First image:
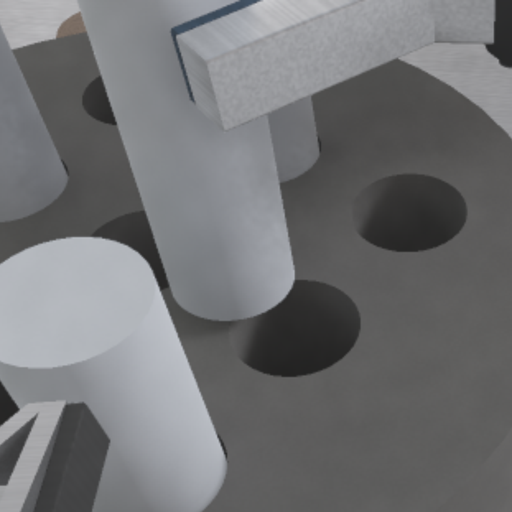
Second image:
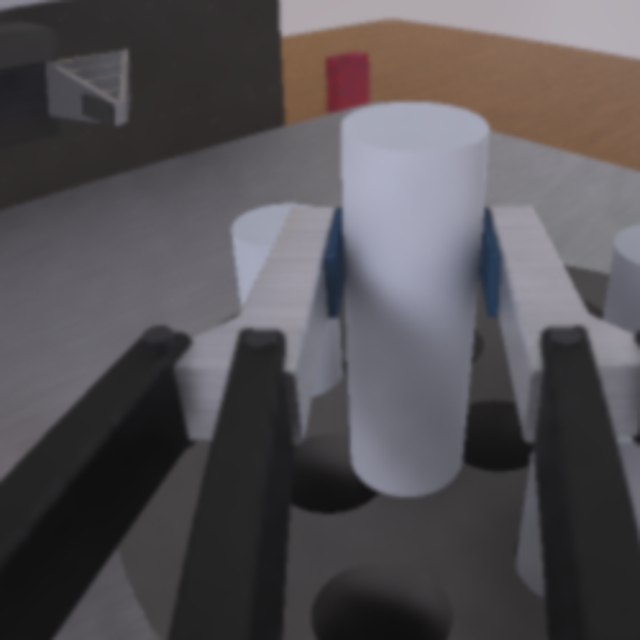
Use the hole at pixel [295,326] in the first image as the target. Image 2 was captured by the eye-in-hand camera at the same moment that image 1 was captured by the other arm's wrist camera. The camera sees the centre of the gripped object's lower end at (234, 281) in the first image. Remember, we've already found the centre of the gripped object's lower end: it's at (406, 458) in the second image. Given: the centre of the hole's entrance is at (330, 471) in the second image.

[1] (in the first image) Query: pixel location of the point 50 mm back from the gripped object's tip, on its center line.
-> (183, 76)
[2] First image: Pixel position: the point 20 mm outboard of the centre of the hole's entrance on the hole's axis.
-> (280, 259)
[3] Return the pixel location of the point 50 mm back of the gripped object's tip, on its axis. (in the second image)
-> (411, 293)
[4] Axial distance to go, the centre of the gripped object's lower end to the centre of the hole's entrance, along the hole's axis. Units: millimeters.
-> 1.7 mm
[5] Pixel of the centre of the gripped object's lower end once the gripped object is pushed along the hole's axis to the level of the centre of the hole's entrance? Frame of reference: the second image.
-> (406, 462)
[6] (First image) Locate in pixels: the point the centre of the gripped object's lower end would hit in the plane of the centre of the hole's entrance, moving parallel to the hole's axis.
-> (235, 286)
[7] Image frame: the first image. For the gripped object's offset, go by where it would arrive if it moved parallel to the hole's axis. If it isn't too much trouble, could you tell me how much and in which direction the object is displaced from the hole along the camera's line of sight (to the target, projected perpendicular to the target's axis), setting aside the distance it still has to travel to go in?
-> 16.2 mm away from the camera
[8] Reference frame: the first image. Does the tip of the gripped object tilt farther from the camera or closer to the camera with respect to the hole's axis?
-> Closer
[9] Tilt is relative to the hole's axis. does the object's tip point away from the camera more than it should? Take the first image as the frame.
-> no
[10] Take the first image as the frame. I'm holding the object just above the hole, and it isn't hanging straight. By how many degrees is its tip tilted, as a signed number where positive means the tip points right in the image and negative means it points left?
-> -1.8°
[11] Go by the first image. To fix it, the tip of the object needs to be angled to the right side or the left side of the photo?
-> It needs to be angled to the right side.
